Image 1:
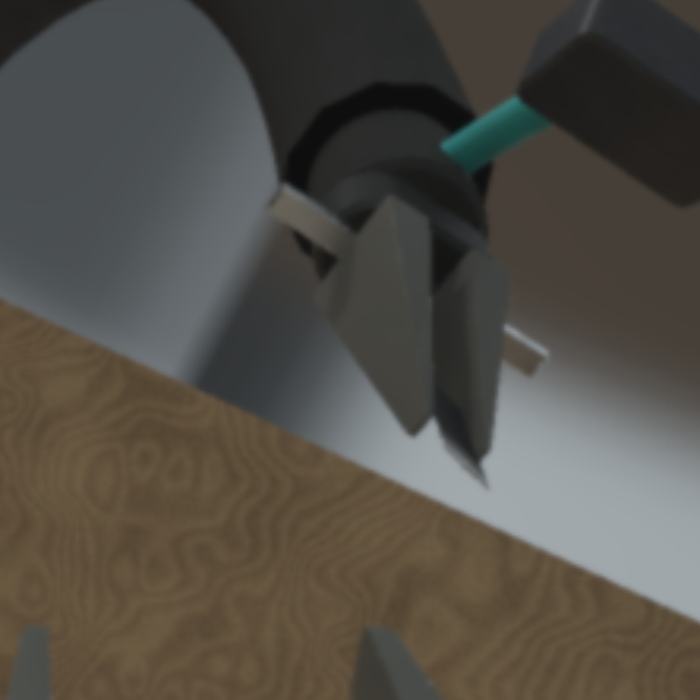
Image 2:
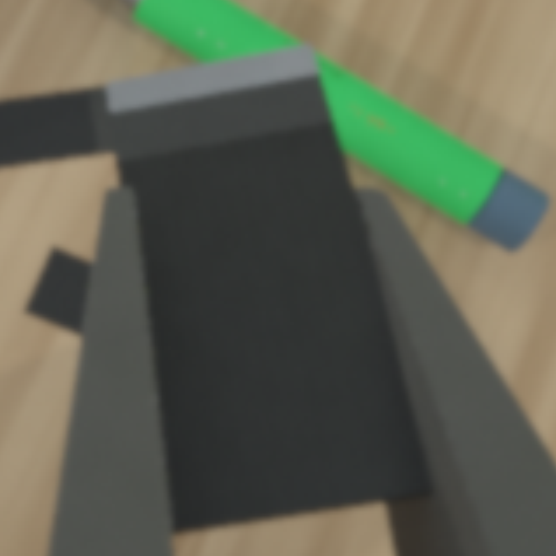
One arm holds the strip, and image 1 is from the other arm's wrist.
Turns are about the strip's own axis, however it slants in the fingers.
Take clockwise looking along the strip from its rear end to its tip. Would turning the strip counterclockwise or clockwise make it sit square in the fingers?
clockwise

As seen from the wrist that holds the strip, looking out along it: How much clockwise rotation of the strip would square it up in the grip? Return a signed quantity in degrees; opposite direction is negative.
12.3

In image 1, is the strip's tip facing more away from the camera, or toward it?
toward
